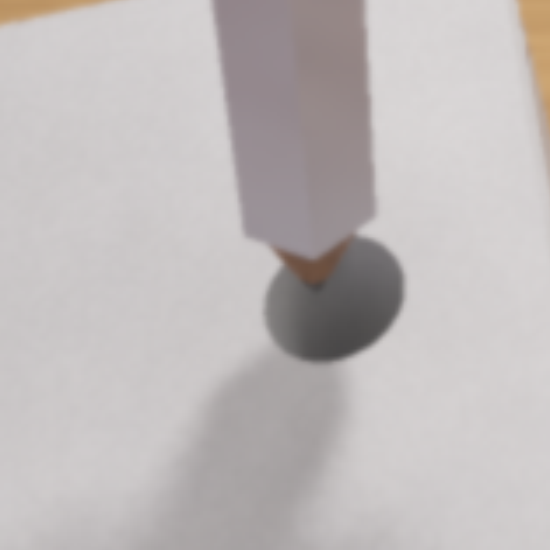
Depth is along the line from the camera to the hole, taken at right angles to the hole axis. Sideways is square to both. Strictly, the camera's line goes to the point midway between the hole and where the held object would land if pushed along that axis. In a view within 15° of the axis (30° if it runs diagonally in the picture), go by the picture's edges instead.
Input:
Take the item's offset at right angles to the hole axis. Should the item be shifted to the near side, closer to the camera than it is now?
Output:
No

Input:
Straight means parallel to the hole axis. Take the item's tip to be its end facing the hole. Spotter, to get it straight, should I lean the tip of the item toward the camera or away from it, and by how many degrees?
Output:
Toward the camera, 6°

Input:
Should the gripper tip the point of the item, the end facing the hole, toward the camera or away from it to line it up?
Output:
Toward the camera

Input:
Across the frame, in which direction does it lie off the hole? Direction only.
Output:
left

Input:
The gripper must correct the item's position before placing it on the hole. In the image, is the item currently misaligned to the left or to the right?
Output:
To the left

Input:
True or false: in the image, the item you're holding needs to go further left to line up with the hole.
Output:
False

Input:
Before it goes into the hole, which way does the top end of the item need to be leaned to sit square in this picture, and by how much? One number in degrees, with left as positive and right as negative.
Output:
8°
